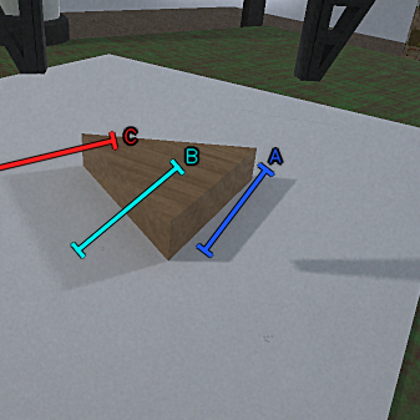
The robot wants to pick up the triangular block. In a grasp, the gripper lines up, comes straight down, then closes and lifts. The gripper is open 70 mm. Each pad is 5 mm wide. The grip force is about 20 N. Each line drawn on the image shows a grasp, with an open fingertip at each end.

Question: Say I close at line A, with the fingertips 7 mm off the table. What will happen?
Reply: The fingers miss it, and close on air.
